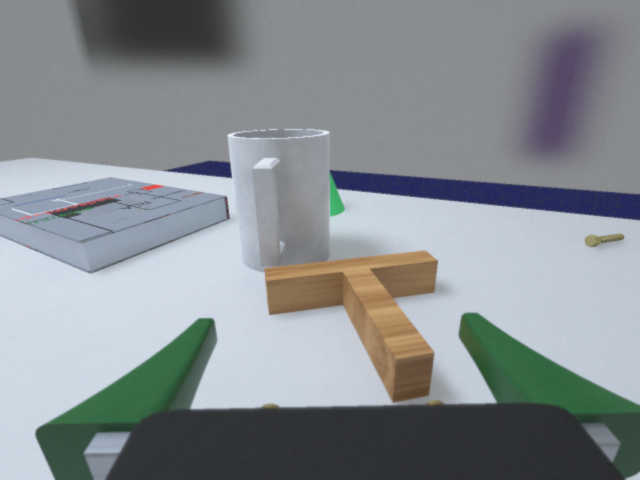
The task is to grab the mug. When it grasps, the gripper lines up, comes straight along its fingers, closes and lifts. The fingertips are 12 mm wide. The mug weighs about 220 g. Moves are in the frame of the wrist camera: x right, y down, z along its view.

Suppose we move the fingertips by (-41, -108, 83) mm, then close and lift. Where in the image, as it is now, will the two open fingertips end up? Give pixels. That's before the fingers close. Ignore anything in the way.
(189, 118) and (338, 115)

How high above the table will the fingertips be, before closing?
112 mm

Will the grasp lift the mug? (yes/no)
no
